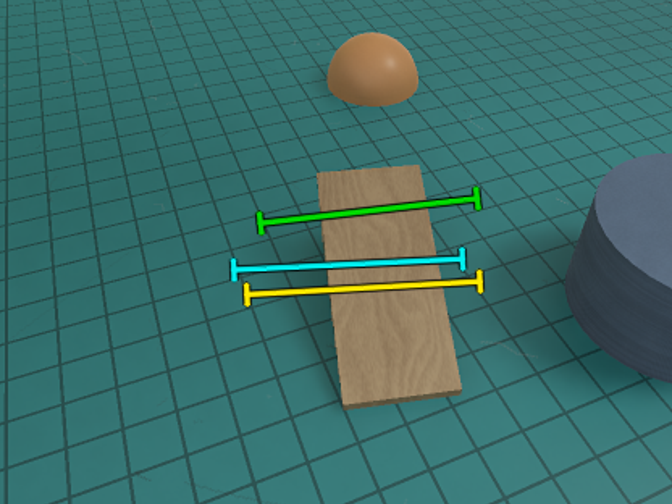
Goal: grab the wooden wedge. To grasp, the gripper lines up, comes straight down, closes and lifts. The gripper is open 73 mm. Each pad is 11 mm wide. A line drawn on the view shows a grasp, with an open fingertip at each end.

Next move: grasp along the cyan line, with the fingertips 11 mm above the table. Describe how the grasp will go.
It's held firmly, and lifts cleanly.
